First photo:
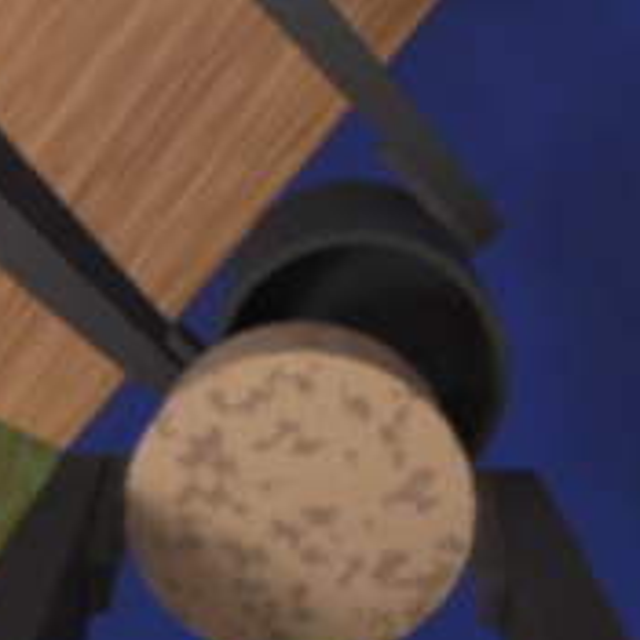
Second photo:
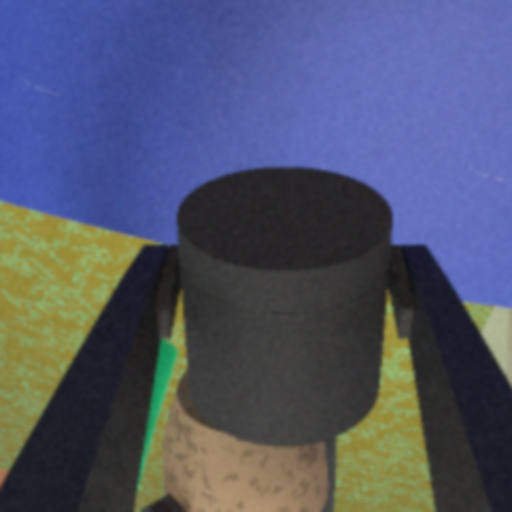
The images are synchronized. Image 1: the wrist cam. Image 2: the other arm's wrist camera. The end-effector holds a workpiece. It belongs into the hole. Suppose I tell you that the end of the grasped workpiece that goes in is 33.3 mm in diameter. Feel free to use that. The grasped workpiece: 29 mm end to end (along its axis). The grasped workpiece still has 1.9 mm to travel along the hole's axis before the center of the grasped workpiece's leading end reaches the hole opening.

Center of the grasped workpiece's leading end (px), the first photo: (303, 422)
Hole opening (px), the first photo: (357, 377)
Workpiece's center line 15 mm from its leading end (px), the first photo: (301, 466)
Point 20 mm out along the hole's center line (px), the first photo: (361, 433)
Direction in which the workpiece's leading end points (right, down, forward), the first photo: [0.04, -0.05, 1.00]
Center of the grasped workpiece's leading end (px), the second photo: (242, 389)
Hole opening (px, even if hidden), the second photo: (284, 380)
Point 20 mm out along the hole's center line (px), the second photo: (284, 449)
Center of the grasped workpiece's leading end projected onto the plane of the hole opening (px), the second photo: (241, 382)
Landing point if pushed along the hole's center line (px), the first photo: (303, 417)
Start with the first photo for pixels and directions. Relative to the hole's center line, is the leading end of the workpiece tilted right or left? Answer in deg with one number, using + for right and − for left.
0
